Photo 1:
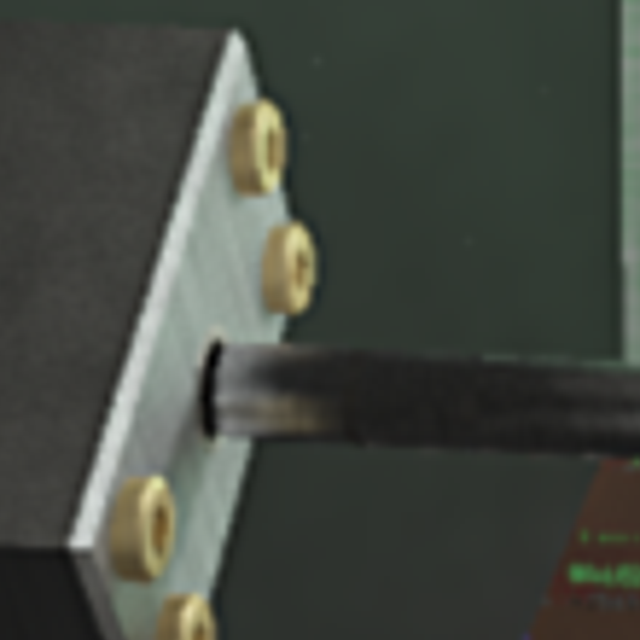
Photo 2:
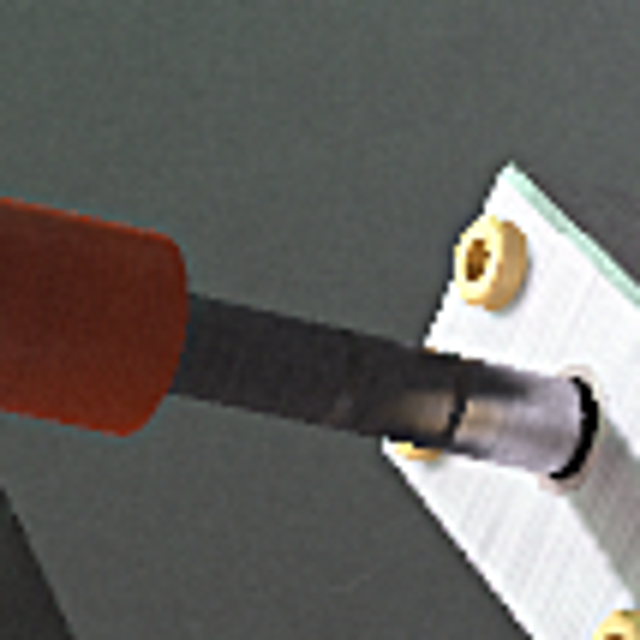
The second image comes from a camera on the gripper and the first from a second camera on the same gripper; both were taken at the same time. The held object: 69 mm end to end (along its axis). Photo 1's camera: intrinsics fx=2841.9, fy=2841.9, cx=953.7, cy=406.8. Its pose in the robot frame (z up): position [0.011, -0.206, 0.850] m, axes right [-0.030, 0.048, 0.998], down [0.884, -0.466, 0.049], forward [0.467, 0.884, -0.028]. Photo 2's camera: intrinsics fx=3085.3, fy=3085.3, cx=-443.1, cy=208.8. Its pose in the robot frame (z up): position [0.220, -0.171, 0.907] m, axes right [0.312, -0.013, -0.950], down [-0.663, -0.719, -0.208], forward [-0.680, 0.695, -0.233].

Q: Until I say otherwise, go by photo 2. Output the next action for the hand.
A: It's lined up and straight, so slide it straight in.
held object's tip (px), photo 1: (216,389)
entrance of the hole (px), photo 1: (213,389)
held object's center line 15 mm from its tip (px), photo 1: (445,401)
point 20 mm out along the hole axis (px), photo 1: (520,404)
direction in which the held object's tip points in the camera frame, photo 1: [-1.00, -0.05, 0.03]
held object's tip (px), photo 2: (565,428)
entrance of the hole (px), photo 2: (567,429)
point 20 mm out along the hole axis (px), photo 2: (286,367)
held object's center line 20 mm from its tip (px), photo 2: (284,366)
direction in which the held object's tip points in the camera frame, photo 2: [0.95, 0.21, 0.23]
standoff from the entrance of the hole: 0.2 mm
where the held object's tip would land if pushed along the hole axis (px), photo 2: (567,429)
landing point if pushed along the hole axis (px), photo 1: (213,389)

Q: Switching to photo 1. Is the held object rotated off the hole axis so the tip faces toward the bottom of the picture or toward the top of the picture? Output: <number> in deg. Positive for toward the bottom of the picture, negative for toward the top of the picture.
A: 0
